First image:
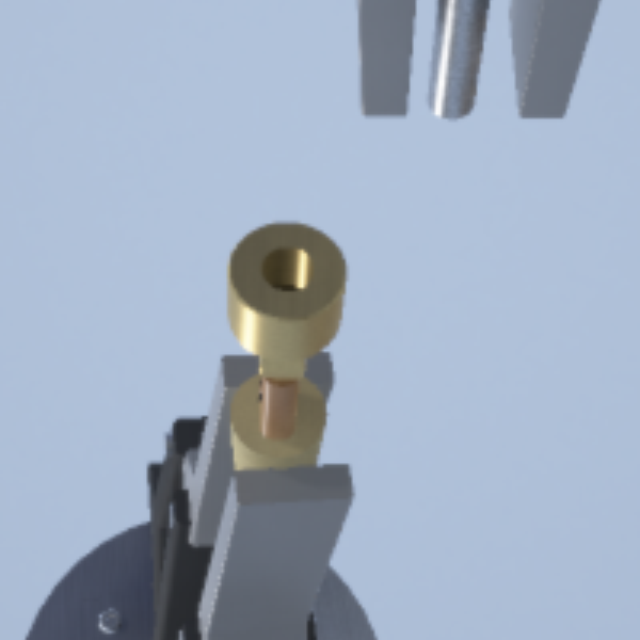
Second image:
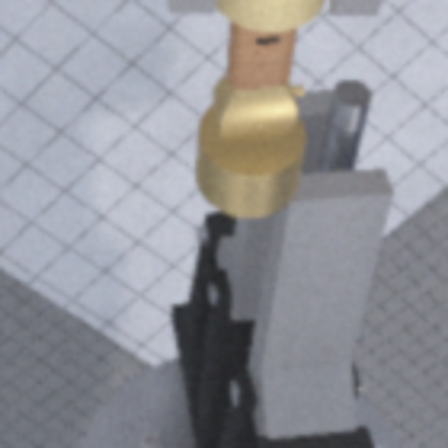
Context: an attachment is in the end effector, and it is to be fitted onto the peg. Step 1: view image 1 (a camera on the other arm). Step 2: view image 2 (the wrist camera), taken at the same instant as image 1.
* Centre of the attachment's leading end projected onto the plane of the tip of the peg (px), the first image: (286, 243)
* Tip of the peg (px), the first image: (451, 100)
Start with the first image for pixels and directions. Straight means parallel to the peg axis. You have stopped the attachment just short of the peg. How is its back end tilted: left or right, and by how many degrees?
Left, 3°
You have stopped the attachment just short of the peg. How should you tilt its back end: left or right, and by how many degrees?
Right, 3°
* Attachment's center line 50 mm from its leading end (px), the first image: (276, 448)
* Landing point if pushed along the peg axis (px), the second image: (242, 203)
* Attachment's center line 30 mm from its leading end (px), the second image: (262, 36)
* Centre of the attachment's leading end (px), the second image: (246, 177)
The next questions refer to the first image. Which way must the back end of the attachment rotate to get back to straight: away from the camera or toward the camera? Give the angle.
Away from the camera, 3°
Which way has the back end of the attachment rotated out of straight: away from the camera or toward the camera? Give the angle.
Toward the camera, 3°
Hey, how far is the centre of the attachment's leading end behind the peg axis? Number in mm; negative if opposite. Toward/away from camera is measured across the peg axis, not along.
-23.7
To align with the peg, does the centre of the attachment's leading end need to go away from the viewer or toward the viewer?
Away
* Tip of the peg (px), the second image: (352, 92)
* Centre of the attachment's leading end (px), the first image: (287, 268)
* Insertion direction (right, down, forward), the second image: [-0.02, 0.72, 0.70]
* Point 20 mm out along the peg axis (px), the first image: (440, 187)
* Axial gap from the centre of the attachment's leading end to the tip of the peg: 6.0 mm
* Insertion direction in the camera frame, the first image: [0.00, -0.59, -0.81]
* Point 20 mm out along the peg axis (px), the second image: (373, 1)
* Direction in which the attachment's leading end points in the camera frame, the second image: [0.02, 0.67, 0.74]
